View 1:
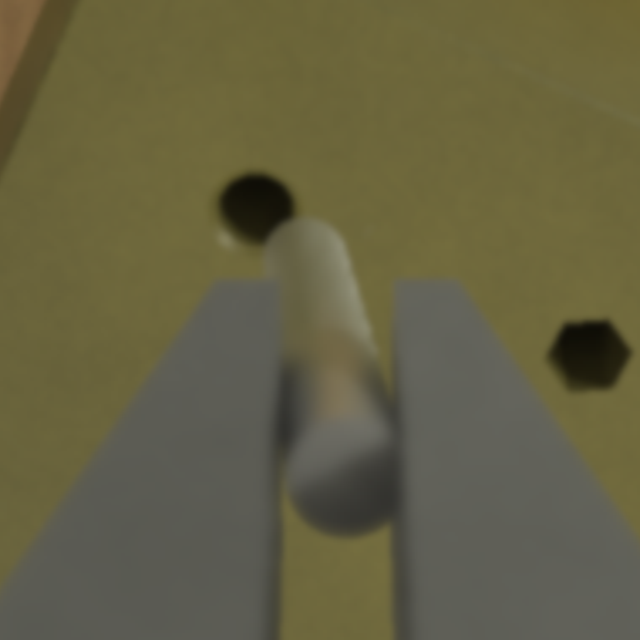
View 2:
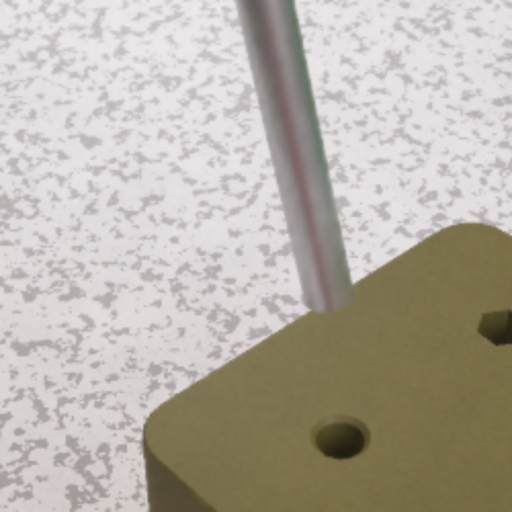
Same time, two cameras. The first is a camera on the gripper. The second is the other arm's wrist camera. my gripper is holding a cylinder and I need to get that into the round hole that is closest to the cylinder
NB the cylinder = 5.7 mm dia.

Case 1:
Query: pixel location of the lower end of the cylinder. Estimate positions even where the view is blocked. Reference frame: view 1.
(304, 258)
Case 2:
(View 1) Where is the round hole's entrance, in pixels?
(256, 213)
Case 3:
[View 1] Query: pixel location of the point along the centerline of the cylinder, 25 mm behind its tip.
(316, 319)
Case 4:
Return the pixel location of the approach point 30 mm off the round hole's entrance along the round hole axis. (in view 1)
(244, 380)
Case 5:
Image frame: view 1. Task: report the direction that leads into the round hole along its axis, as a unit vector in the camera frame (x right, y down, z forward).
[0.00, -0.40, 0.92]
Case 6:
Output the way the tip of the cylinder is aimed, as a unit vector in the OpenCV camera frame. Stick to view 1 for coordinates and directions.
[-0.04, -0.16, 0.99]
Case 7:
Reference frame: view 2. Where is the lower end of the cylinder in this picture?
(329, 297)
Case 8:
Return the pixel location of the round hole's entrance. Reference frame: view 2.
(340, 436)
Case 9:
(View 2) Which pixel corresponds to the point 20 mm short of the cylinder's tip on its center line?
(295, 141)
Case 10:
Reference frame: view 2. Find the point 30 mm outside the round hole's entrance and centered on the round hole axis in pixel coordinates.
(351, 244)
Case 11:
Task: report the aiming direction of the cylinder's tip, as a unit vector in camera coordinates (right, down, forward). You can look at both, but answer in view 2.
[0.21, 0.69, 0.69]
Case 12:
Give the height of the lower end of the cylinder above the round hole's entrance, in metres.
0.0179 m
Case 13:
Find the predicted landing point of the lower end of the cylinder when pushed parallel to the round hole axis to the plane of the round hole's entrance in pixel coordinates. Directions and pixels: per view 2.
(324, 406)
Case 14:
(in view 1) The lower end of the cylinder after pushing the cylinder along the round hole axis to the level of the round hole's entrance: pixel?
(307, 167)
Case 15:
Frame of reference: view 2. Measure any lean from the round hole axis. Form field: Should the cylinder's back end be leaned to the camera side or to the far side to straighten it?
The back end should be leaned 7° to the camera side.
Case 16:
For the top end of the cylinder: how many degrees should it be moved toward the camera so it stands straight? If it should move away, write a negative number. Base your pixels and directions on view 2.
+7°
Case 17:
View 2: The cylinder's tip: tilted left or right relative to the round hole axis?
Right
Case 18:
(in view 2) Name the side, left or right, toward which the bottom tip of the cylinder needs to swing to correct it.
left
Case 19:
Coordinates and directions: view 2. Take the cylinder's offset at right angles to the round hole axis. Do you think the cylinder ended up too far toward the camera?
No
